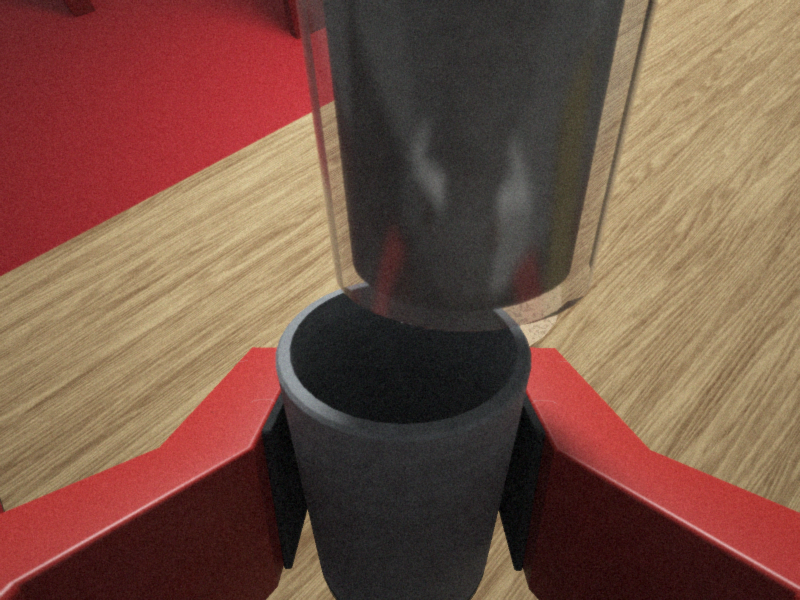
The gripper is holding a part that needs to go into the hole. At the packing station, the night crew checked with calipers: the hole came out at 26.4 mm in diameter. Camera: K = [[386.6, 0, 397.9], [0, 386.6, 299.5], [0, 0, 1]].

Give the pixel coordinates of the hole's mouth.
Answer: [403, 335]
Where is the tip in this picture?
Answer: [457, 268]
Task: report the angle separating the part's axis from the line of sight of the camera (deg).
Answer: 64°
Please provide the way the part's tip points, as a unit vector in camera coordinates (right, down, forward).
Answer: [0.04, 0.86, 0.51]
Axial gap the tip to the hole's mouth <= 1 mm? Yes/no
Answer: No
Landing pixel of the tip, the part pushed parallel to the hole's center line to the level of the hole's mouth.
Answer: [451, 340]
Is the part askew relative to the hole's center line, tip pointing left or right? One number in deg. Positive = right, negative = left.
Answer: 2
